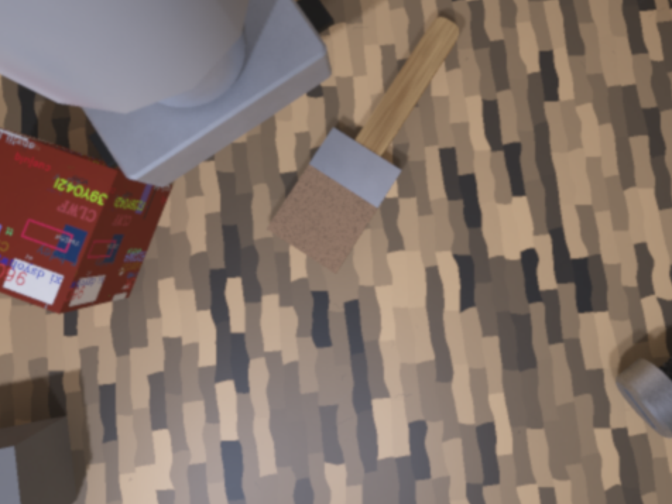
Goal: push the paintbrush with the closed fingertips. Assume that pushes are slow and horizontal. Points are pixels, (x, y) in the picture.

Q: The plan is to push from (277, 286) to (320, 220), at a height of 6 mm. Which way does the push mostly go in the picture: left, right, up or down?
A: up

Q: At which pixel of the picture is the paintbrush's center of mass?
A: (363, 157)

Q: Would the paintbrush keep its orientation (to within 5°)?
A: Yes.
